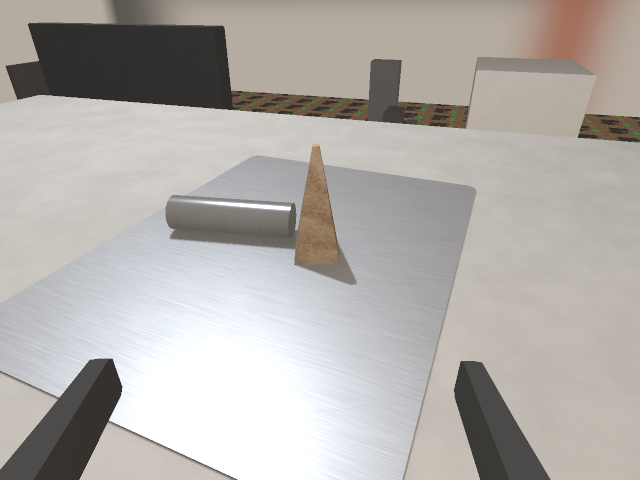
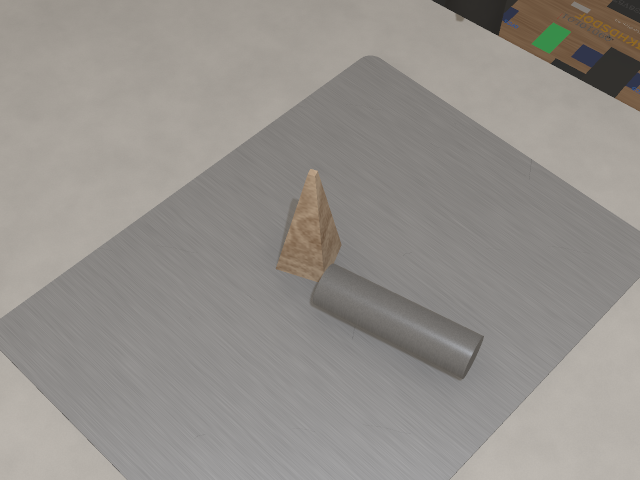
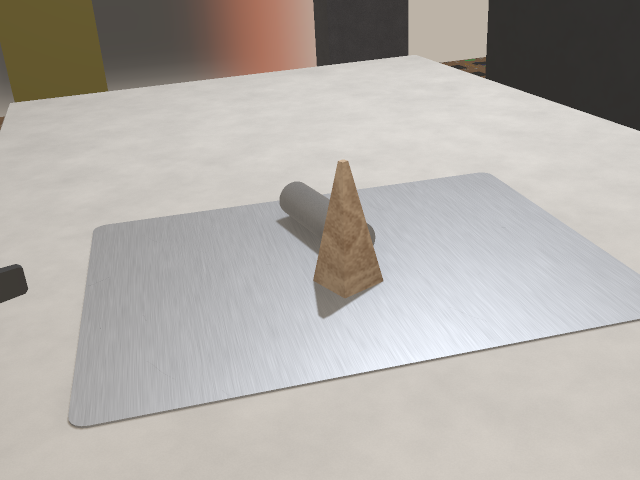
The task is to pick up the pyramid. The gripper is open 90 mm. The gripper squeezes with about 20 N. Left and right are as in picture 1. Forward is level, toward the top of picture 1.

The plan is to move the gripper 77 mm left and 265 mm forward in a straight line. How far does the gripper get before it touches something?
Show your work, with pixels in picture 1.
Path of the gripper's tip: (286, 374) to (214, 119)
Height above the table: 98 mm to 98 mm
Nothing is in the way.
Answer: All the way
